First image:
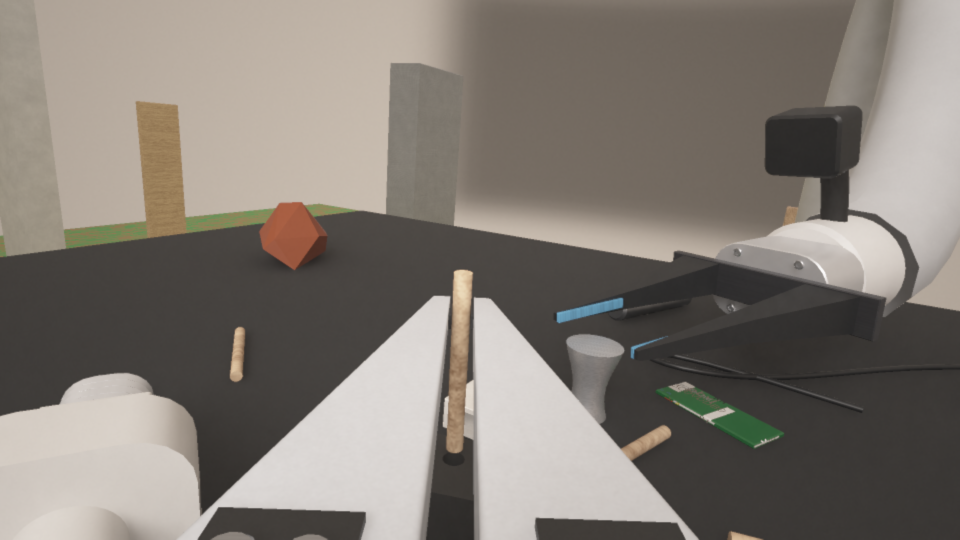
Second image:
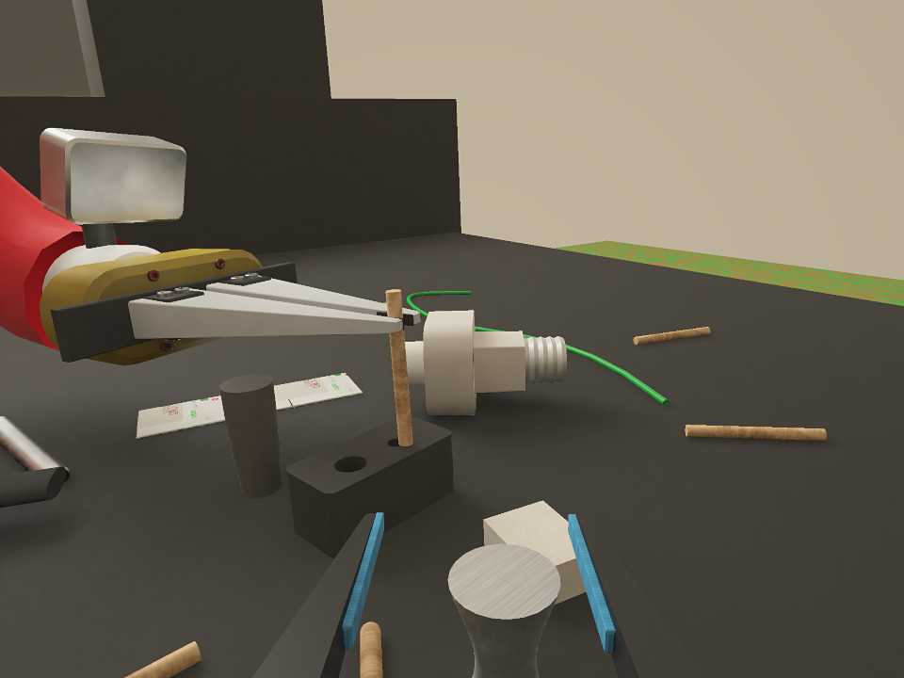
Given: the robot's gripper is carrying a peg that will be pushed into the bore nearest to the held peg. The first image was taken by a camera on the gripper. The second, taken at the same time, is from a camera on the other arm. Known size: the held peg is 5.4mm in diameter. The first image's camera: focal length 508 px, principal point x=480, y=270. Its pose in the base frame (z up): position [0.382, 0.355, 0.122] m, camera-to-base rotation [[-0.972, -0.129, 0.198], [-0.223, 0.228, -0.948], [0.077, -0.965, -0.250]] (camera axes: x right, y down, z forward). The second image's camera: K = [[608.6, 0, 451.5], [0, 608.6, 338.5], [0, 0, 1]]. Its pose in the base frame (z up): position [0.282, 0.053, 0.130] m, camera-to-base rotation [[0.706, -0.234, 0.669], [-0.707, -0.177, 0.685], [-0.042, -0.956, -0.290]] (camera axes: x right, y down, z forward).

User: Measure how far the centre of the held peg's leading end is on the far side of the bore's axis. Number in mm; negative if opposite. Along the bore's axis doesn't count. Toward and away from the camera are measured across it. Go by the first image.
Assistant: 4.8
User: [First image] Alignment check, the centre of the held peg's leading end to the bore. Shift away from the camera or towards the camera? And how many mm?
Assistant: 4.8 mm towards
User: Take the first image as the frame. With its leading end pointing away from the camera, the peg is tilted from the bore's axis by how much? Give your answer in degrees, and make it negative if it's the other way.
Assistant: 2
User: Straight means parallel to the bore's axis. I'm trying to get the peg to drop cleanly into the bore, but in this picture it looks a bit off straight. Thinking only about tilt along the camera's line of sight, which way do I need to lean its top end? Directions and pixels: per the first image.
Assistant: Away from the camera
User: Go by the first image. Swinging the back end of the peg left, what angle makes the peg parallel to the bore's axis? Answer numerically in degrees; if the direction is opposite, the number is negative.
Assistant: -1
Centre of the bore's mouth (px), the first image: x=453, y=458
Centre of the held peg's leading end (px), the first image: x=454, y=447
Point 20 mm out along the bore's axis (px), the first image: x=457, y=401
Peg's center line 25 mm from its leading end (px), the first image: x=458, y=377
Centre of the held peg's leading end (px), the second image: x=405, y=443
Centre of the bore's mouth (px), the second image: x=396, y=442
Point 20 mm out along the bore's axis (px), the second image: x=392, y=393
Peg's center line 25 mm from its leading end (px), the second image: x=400, y=380
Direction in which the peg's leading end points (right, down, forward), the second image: [0.06, 0.96, 0.26]
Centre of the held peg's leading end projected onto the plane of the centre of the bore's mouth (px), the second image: x=406, y=445
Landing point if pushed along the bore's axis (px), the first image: x=454, y=449
